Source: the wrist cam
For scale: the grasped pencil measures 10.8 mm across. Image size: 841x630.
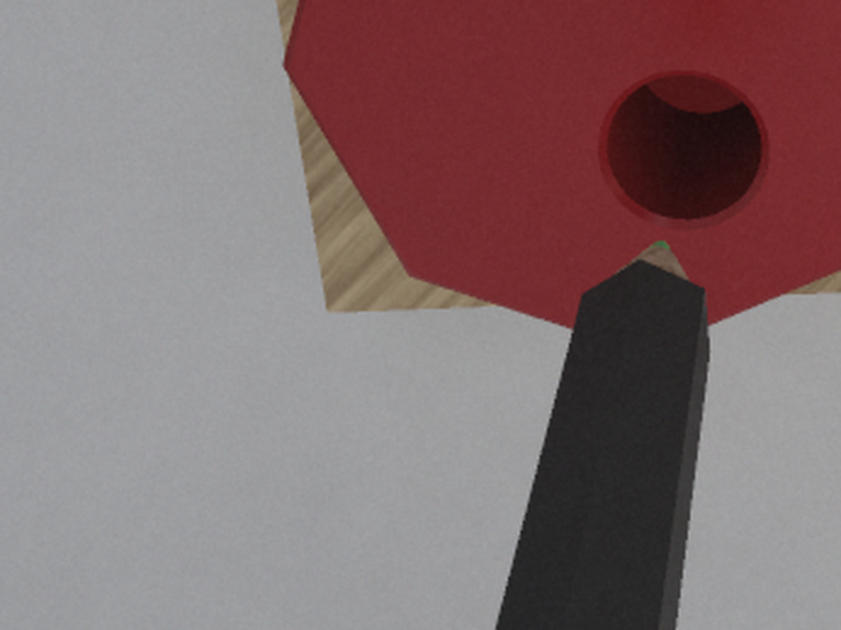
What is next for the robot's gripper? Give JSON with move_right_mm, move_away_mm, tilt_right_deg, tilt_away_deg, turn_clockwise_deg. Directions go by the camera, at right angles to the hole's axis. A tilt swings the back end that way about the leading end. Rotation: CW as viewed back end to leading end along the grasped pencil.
{"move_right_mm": 0.4, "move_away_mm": 0.8, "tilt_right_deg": 0, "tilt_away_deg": 0, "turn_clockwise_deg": 0}
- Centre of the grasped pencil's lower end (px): (660, 246)
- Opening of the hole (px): (683, 151)
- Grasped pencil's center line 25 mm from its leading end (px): (633, 389)
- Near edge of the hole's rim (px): (696, 79)
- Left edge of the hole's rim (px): (606, 137)
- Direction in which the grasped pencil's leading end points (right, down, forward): [0.14, -0.42, 0.90]
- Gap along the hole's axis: 23.3 mm
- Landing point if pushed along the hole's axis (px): (680, 142)
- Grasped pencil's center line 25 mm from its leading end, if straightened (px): (633, 389)
